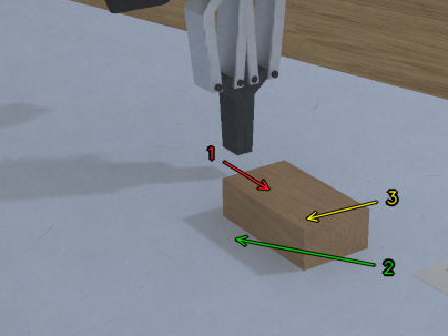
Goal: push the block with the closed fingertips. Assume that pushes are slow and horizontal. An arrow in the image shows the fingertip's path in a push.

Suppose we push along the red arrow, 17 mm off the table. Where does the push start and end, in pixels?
From [224, 162] to [268, 189]

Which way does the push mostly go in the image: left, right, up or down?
right

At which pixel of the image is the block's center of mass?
[293, 212]

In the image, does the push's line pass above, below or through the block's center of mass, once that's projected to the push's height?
Through it

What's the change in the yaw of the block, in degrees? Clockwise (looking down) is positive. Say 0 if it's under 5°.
0
